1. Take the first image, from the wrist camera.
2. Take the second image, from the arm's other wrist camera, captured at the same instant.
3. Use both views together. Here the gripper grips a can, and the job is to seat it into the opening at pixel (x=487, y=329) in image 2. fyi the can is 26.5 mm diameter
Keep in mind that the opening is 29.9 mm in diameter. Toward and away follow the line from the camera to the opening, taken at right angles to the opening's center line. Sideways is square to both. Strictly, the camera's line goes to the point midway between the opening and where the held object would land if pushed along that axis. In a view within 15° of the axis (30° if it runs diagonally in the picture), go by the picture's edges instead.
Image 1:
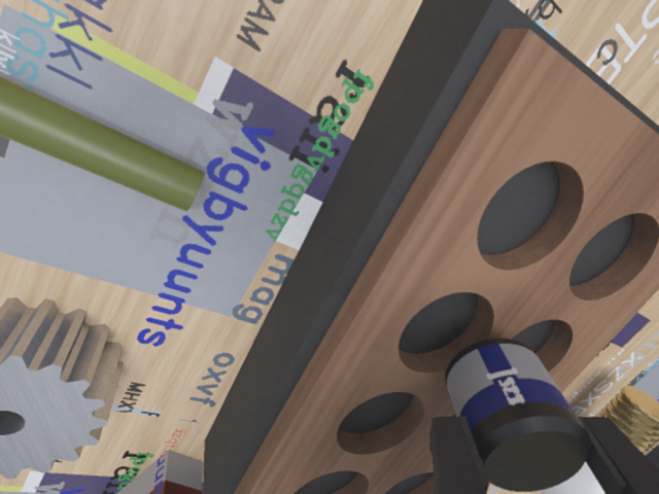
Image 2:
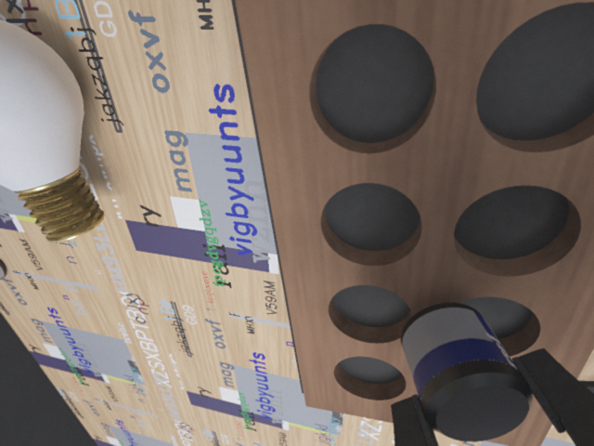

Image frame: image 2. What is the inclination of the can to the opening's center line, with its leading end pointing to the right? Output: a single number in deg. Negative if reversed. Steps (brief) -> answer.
Leading end at (440,329)
20 mm back along its center line: (467,385)
If it were straight, that would be at (446,388)
The difference has a component of 21.0 px to the right
At about 3.98 px/mm, that's 21.0 / 3.98 = 5.3 mm
Its back end leans asin(5.3 / 20) = 15° that way, so its leading end points to the left
Answer: -15
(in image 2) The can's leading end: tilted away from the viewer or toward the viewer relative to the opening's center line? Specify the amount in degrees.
Away, 1 degree
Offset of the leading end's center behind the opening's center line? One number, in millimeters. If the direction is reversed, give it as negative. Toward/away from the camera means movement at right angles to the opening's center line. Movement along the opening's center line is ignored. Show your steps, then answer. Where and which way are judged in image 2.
Image 2: leading end at (440,329), opening at (487,329)
Image 1: leading end at (488,368), opening at (447,334)
Let g be the gap along the axis, d the offset away from image 2's camera, and s the offset to the right in image 2
s ≈ -14.0 mm
In image 2 it looks -1.1 mm out along the axis: 0.76 g + 0.64 d + 0.04 s = -1.1
In image 1 it looks 14.0 mm out along the axis: 0.8 g - 0.41 d - 0.43 s = 14.0
Solving: g = 5.9 mm, d = -7.9 mm
Answer: -7.9
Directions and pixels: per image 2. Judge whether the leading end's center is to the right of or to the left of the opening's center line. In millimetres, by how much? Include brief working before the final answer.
Leading end at (440,329), opening at (487,329)
Gap along the axis ≈ 5.9 mm
Pushed straight in, it lands at (438,315)
Its miss has a component of 45.9 px to the left
Scale that way ≈ 3.27 px/mm
Offset = 45.9 / 3.27 = 14.0 mm
Answer: Left, 14.0 mm
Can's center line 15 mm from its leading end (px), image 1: (510,412)
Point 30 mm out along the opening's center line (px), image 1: (518,429)
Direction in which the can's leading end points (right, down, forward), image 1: [0.00, -0.46, 0.89]
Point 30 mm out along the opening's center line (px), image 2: (510,422)
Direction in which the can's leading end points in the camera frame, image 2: [0.00, -0.46, 0.89]
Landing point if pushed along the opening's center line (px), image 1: (476,353)
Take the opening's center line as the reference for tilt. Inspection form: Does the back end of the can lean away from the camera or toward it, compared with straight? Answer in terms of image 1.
The back end leans 11° toward the camera.
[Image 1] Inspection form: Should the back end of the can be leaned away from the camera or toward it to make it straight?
The back end should be leaned 11° away from the camera.
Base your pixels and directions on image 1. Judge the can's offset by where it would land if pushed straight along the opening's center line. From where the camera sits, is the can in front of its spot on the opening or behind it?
behind
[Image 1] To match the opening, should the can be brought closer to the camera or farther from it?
Closer
